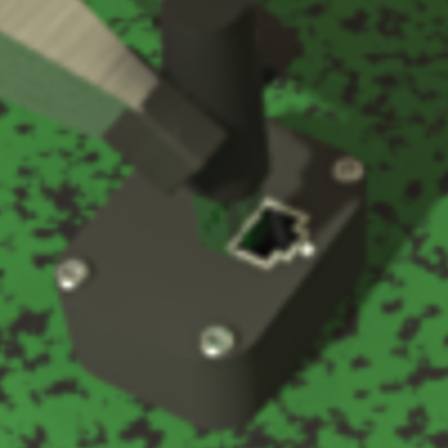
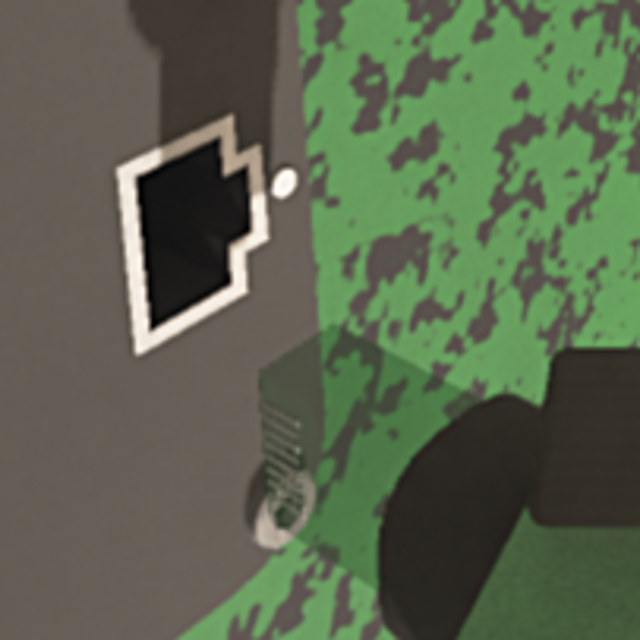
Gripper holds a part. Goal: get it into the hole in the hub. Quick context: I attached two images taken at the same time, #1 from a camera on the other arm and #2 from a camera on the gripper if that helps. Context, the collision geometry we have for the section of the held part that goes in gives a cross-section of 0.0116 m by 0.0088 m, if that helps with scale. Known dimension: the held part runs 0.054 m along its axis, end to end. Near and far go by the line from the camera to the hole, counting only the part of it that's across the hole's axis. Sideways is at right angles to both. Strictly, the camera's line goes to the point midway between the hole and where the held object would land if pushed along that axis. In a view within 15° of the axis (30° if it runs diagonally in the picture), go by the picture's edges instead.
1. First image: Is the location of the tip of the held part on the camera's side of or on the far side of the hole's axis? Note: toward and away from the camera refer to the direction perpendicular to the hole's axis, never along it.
Camera's side

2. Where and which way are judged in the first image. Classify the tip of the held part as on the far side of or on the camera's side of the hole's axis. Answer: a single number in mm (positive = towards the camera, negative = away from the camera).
8.3
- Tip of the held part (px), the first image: [233, 230]
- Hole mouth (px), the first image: [267, 233]
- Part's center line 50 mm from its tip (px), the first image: [207, 20]
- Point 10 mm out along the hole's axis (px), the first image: [264, 197]
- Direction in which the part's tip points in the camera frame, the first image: [0.08, 0.51, 0.86]
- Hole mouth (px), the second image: [185, 232]
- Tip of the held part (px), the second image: [299, 419]
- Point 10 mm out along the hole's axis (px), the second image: [276, 278]
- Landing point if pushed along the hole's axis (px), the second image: [195, 359]
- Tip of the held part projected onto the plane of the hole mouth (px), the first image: [237, 270]
